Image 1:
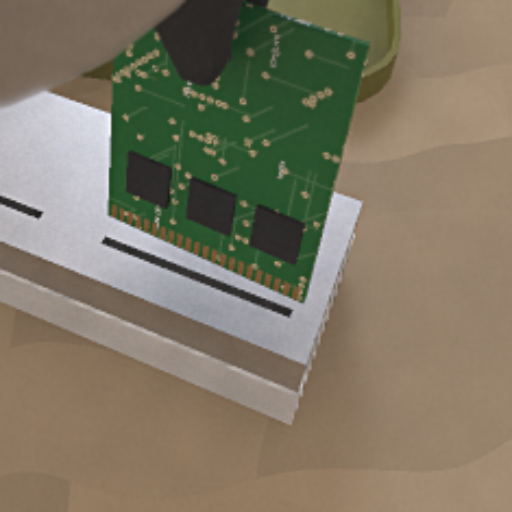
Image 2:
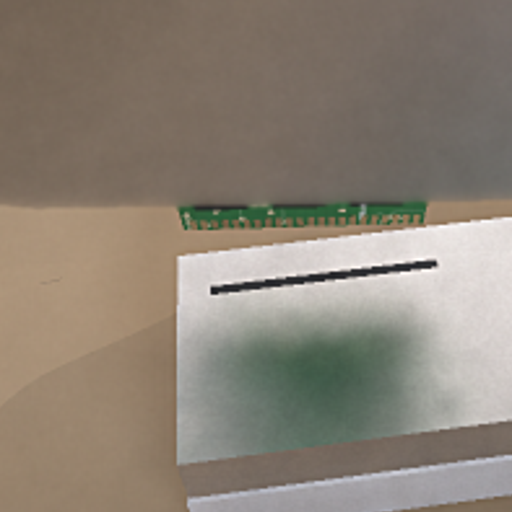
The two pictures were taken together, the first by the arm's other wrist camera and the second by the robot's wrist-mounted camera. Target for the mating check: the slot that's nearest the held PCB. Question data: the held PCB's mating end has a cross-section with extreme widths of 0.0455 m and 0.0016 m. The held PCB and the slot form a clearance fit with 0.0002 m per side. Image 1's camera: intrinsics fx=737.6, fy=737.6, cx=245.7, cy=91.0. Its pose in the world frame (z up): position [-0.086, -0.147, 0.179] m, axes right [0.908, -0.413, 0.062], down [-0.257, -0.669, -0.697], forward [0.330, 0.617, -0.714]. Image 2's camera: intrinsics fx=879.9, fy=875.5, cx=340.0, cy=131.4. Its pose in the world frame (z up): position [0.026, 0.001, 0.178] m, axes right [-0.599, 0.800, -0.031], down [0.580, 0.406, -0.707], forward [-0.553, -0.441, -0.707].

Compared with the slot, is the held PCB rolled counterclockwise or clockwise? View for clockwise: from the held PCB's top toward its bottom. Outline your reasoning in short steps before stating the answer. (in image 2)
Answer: Across its bottom, its midline runs from (186, 227) to (421, 220)
Matched to the slot, that would run from (186, 236) to (419, 211)
So it's rolled about 5° clockwise
=> Clockwise

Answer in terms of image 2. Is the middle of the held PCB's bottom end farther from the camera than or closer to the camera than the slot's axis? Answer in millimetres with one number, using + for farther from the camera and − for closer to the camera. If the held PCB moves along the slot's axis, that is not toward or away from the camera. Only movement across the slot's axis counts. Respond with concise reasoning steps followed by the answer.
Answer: Image 2: bottom at (304, 223), slot at (324, 276)
Image 1: bottom at (202, 256), slot at (194, 275)
Let g be the gap along the axis, d the offset away from image 2's camera, and s the offset to the right in image 2
s ≈ -3.1 mm
In image 2 it looks 10.4 mm out along the axis: 0.58 g + 0.81 d + 0.01 s = 10.4
In image 1 it looks 3.9 mm out along the axis: 0.5 g - 0.78 d + 0.37 s = 3.9
Solving: g = 14.3 mm, d = 2.7 mm
=> 2.7

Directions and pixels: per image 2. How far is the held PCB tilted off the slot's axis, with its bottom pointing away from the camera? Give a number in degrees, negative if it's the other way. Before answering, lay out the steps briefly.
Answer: Bottom at (304, 223)
10 mm back along its center line: (303, 199)
If it were straight, that would be at (301, 189)
The difference has a component of 9.1 px closer to the camera
At about 4.12 px/mm, that's 9.1 / 4.12 = 2.2 mm
Its top leans asin(2.2 / 10) = 13° that way, so its bottom points farther from the camera
=> 13

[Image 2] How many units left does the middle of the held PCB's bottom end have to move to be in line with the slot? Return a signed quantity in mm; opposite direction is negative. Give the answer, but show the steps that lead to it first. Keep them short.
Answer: Bottom at (304, 223), slot at (324, 276)
Gap along the axis ≈ 14.2 mm
Pushed straight in, it lands at (308, 267)
Its miss has a component of 15.3 px left
Scale that way ≈ 4.96 px/mm
Offset = 15.3 / 4.96 = 3.1 mm
=> -3.1
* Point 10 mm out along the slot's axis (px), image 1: (195, 251)
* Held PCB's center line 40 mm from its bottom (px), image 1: (224, 95)
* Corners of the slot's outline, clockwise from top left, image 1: (105, 236), (293, 309), (289, 317), (100, 243)
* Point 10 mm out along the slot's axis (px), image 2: (322, 246)
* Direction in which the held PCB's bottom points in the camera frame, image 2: [-0.01, 0.54, 0.84]
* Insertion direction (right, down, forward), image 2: [0.03, 0.71, 0.71]
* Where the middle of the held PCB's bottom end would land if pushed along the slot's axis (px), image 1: (201, 290)

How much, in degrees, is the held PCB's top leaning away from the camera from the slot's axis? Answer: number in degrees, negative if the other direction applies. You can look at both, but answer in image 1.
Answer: 12
